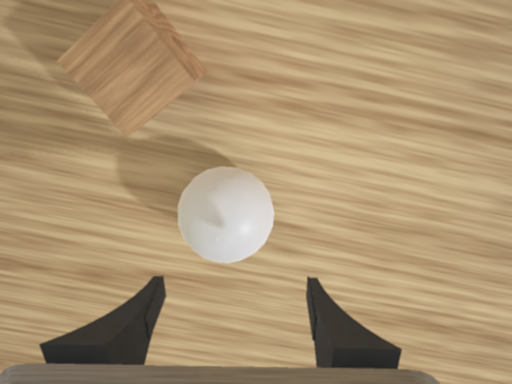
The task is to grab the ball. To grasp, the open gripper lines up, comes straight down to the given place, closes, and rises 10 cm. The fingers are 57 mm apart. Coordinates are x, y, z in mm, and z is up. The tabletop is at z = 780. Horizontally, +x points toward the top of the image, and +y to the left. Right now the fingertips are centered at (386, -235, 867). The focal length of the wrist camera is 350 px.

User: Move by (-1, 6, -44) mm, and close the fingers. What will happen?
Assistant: It slips out of the fingers as they lift.

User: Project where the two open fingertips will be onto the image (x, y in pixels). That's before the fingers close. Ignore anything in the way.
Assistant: (175, 231) and (285, 231)

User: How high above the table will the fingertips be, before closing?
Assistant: 44 mm
